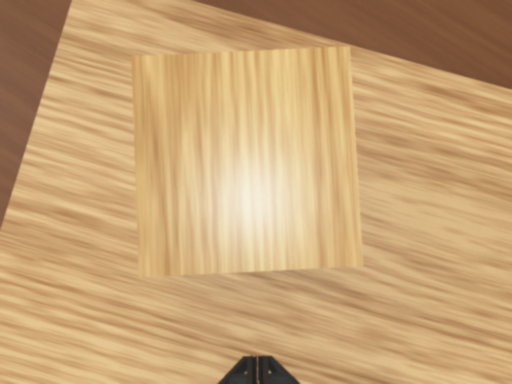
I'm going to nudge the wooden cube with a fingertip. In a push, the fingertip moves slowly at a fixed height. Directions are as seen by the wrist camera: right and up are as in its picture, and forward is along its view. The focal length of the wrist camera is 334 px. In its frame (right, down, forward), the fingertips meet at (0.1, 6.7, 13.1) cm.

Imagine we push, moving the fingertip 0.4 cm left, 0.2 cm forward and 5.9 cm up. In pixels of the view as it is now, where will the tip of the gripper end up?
(247, 211)

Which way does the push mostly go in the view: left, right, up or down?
up

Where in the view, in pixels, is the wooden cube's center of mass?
(248, 171)

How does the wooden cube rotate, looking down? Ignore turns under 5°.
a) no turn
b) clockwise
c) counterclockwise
a

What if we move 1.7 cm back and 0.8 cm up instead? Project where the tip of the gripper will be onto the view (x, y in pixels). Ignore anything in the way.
(257, 361)

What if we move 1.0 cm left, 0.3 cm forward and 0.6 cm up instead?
(233, 343)

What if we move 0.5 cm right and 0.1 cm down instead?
(269, 363)

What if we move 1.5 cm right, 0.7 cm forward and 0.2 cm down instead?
(294, 357)
